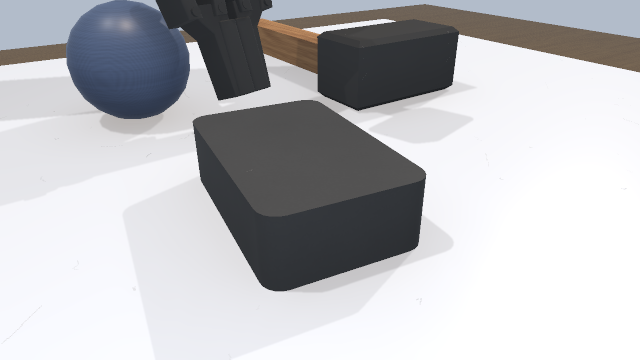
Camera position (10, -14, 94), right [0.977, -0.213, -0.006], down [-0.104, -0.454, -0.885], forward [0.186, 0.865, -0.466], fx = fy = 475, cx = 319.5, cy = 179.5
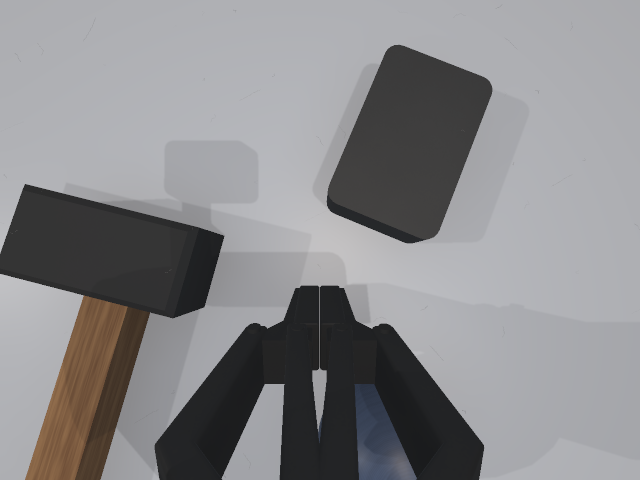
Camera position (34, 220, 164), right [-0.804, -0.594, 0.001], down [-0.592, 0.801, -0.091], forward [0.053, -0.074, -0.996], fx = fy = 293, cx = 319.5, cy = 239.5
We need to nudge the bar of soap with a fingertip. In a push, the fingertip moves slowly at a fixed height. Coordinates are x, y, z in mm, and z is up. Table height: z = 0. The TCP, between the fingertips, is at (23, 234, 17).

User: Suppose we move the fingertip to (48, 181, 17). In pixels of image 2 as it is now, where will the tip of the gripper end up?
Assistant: (342, 189)

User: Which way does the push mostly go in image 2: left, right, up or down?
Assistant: up

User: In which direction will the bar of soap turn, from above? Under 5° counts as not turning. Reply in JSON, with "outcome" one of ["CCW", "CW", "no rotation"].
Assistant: {"outcome": "CW"}

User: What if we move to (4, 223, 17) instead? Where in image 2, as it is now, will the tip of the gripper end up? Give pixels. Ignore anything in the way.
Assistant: (363, 308)
